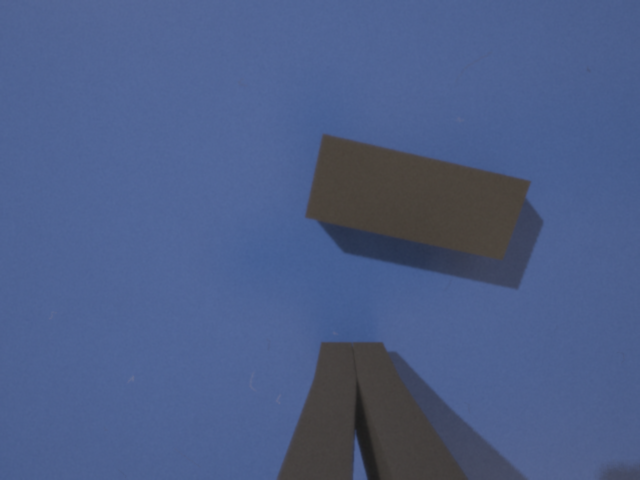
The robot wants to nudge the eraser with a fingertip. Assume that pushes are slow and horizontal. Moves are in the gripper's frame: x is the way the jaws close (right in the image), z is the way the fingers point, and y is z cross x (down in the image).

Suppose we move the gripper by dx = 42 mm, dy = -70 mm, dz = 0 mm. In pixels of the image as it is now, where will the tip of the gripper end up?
(508, 148)

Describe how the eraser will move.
It slides, and turns counterclockwise by about 50° (seen from above).
